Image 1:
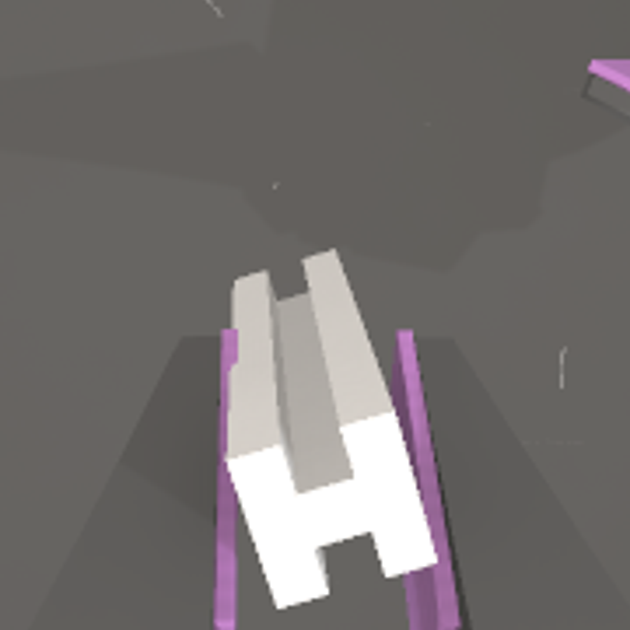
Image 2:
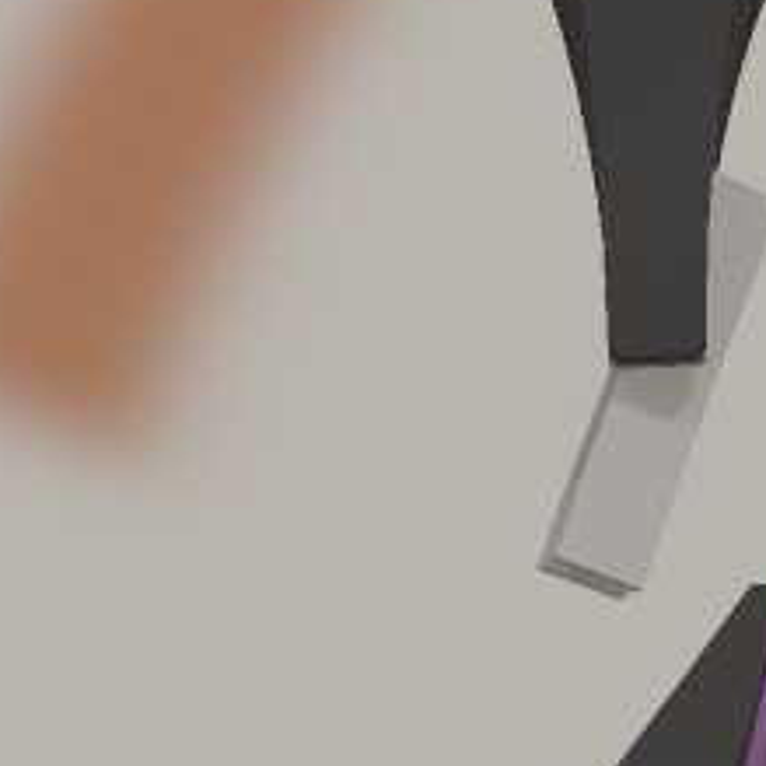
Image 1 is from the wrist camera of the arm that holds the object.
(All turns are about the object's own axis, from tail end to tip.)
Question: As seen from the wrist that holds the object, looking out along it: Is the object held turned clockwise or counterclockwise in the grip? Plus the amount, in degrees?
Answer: counterclockwise, 18 deg
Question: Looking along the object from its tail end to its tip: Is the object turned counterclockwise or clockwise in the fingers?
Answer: counterclockwise
